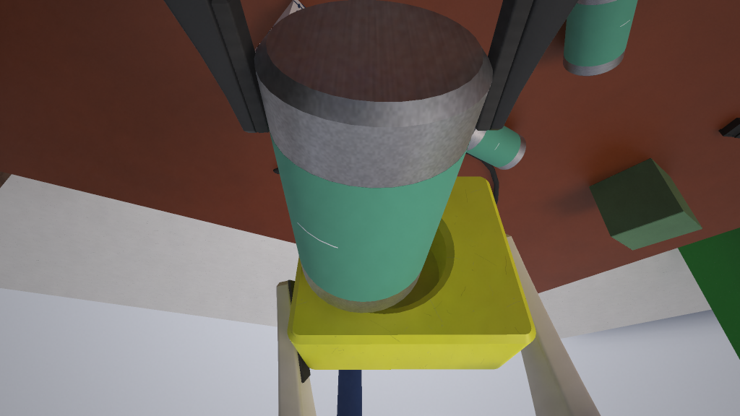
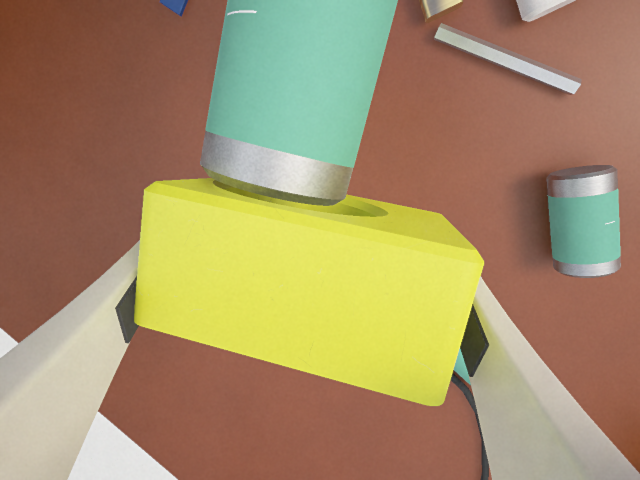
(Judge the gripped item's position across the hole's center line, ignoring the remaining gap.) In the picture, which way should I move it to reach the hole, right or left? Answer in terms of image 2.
right
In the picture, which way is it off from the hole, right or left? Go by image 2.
left
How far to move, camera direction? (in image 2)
3.6 mm away from the camera.
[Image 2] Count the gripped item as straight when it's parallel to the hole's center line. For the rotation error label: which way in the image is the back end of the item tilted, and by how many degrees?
Right, 3°
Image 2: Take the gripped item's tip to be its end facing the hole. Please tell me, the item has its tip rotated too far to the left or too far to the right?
Too far to the left.
